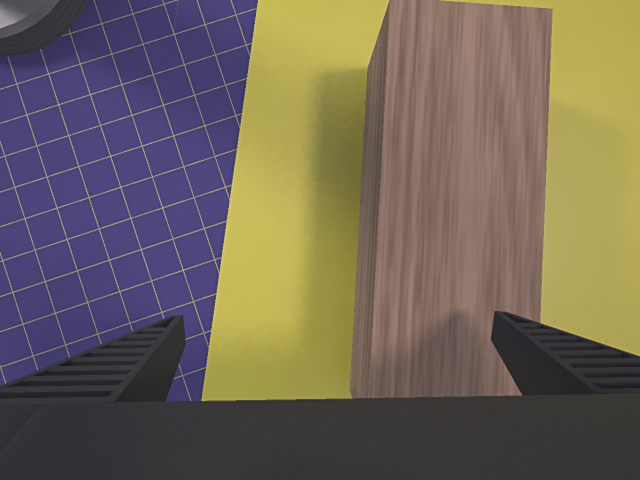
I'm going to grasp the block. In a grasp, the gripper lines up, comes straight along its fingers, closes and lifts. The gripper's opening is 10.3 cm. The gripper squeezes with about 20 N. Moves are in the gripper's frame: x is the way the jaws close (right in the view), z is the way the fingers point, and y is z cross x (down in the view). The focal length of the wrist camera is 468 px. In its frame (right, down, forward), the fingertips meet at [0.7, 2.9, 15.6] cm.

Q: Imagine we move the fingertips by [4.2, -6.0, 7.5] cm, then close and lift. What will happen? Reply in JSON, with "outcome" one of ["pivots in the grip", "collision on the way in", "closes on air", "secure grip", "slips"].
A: {"outcome": "secure grip"}

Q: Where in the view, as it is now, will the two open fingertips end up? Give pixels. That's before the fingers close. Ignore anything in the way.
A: [308, 125] and [535, 126]
